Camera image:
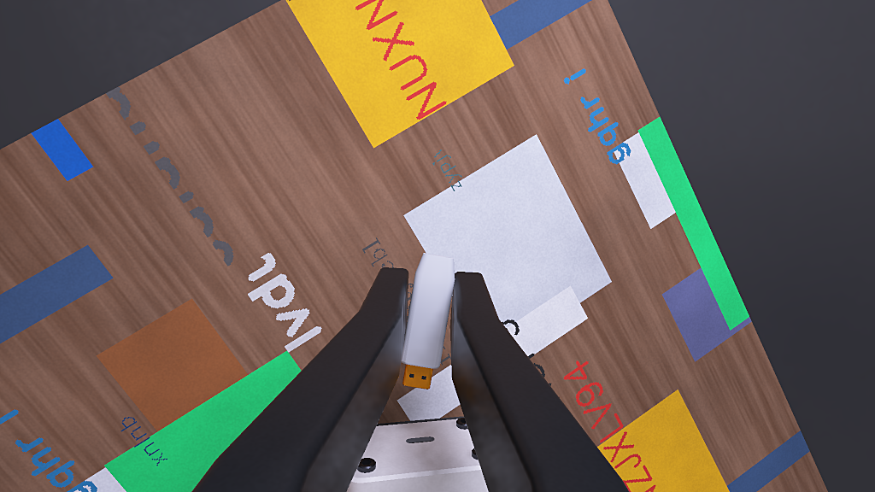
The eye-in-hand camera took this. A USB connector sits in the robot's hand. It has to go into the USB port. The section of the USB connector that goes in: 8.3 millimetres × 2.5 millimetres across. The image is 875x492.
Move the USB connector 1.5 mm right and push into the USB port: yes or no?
No. Tilt the USB connector's back end 9 deg left and 5 deg towards the camera, pivoting on its tip. Roll it 12 deg counterclockwise, as seen from its back end. Then make that move, and guide it straight in.
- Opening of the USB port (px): (420, 439)
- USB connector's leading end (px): (416, 386)
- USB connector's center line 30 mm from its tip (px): (433, 287)
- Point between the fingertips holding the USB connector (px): (429, 300)
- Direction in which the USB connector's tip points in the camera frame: [-0.17, 0.99, 0.02]
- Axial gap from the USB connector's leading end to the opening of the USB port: 16.9 mm
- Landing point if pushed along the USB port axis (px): (415, 440)
